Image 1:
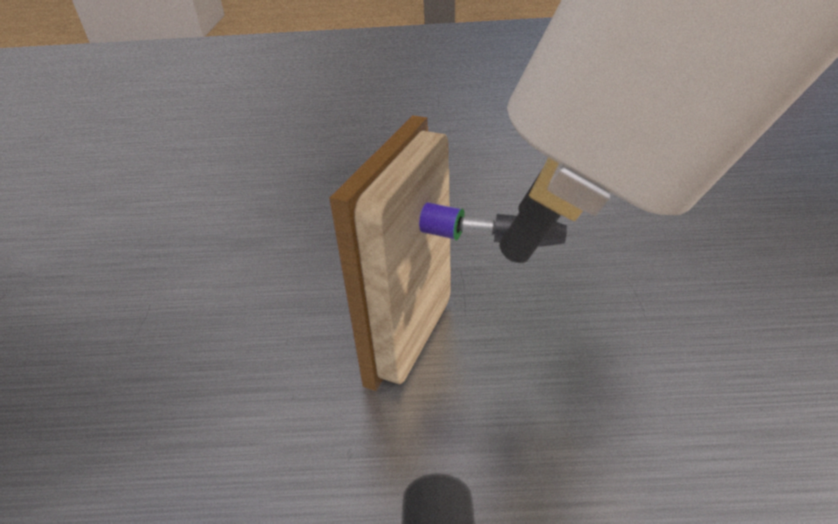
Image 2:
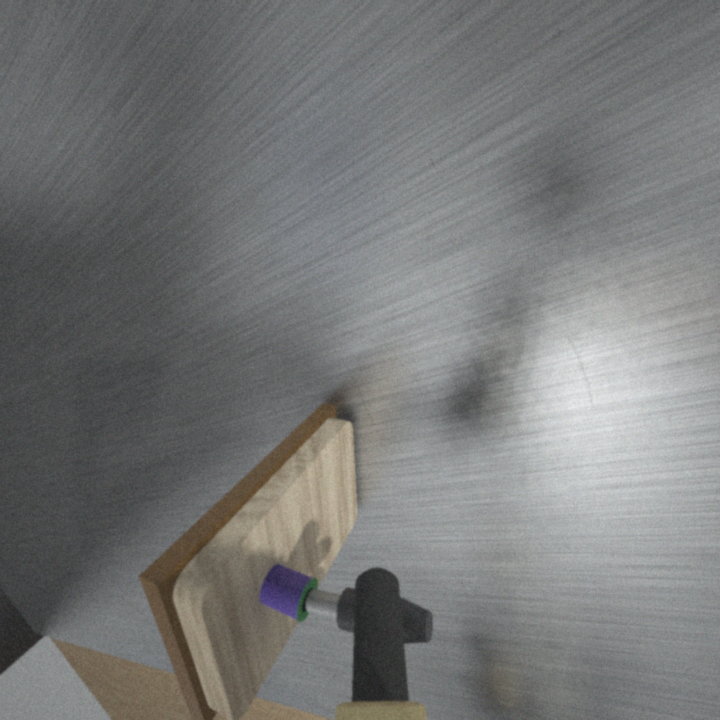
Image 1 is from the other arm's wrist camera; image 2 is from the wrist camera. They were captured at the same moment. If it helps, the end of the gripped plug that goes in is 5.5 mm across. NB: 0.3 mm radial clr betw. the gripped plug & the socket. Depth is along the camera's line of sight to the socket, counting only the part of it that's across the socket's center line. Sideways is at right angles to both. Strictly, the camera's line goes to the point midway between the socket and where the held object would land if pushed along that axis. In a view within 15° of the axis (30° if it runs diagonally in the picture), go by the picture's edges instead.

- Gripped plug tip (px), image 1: (461, 224)
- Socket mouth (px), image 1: (459, 224)
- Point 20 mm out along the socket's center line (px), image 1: (519, 237)
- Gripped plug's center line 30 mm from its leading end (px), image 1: (555, 233)
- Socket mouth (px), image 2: (307, 599)
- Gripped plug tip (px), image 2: (309, 600)
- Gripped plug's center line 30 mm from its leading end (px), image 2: (416, 623)
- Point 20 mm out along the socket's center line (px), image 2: (376, 629)
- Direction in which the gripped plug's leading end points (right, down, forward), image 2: [-0.89, 0.10, 0.44]
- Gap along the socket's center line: 0.6 mm
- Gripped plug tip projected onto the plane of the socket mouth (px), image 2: (307, 599)
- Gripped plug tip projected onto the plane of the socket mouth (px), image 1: (459, 224)
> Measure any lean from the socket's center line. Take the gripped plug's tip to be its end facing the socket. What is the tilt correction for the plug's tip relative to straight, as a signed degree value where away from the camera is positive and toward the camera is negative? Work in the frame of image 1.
+12°
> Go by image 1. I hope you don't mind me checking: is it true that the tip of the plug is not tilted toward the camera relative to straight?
No
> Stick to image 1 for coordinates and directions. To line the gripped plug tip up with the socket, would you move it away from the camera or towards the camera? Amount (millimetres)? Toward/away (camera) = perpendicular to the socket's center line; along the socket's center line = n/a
Towards, 0.1 mm
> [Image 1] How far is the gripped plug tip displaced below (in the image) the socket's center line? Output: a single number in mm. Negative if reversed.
-0.1
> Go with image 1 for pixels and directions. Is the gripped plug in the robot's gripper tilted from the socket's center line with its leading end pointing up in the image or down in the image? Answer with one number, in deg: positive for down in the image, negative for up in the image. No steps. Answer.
+6
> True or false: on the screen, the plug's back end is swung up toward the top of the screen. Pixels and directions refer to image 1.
True
